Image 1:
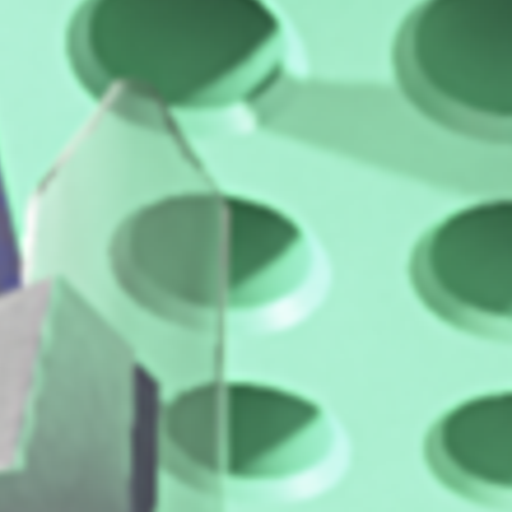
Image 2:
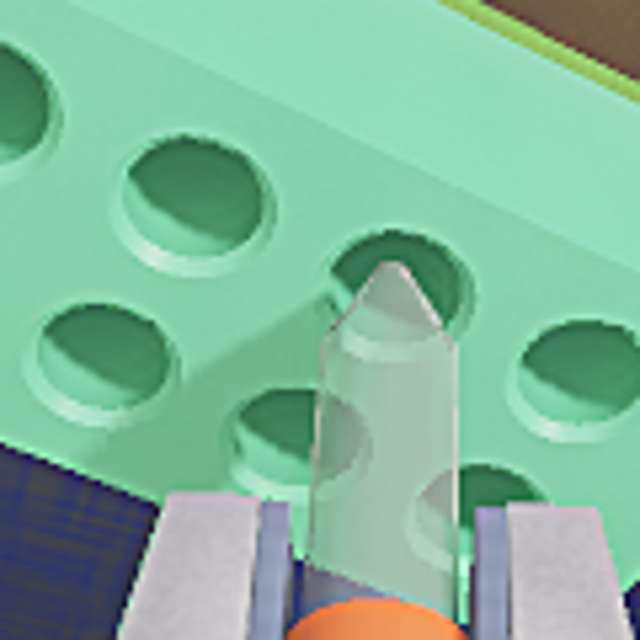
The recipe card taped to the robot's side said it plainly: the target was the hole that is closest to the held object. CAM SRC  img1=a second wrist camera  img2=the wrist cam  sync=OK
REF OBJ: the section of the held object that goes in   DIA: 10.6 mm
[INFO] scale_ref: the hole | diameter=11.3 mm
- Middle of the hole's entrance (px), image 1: (185, 56)
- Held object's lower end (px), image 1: (133, 95)
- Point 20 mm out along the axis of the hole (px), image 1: (134, 340)
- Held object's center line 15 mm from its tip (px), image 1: (124, 292)
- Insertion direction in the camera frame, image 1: [0.11, -0.75, 0.65]
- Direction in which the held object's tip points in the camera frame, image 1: [0.00, -0.71, 0.71]
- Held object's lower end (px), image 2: (391, 273)
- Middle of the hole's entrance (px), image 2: (394, 298)
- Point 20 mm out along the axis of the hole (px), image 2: (388, 456)
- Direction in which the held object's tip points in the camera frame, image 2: [-0.01, -0.70, 0.71]
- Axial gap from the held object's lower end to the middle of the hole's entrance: 1 mm
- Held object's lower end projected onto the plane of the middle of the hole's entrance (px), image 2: (392, 264)
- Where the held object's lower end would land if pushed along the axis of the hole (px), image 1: (137, 77)
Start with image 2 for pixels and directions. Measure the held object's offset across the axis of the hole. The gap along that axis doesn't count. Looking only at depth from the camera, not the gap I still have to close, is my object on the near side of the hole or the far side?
It's on the near side.
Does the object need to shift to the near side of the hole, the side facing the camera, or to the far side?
far
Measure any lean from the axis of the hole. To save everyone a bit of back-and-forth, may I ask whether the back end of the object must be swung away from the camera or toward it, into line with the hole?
Toward
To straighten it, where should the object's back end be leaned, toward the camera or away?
It should be leaned toward the camera.
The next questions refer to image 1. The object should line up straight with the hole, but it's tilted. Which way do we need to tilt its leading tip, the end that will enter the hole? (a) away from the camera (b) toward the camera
b
